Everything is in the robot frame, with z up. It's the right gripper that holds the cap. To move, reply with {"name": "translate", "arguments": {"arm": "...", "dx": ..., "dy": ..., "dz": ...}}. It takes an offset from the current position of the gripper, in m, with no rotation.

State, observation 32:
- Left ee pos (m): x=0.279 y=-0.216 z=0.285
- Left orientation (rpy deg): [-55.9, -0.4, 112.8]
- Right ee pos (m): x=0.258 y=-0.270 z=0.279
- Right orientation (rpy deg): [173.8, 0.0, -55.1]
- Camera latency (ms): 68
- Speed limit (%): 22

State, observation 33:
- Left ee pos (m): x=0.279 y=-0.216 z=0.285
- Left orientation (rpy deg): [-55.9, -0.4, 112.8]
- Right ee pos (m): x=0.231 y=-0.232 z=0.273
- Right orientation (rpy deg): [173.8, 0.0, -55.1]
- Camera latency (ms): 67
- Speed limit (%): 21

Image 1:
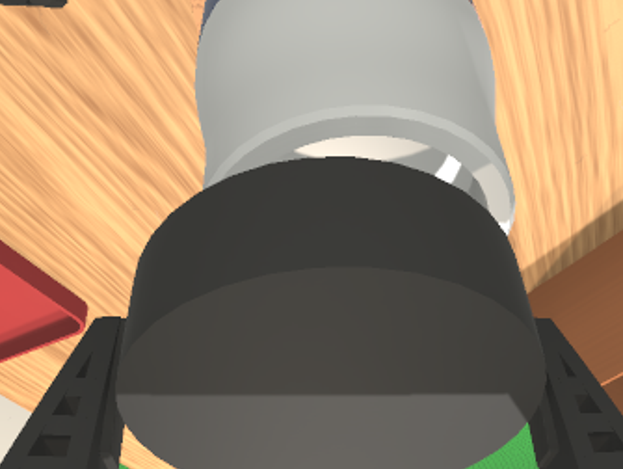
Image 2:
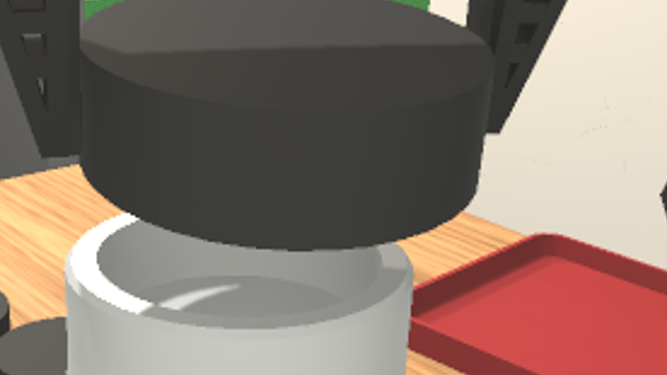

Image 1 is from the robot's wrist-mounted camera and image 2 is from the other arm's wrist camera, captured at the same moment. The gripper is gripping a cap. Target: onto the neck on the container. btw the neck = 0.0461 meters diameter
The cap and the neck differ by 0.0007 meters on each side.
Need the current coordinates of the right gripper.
x=0.231 y=-0.232 z=0.273

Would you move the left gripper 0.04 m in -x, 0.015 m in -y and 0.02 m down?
{"name": "translate", "arguments": {"arm": "left", "dx": -0.040, "dy": -0.015, "dz": -0.020}}

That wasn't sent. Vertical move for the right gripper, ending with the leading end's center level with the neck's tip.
{"name": "translate", "arguments": {"arm": "right", "dx": 0.000, "dy": 0.000, "dz": -0.013}}
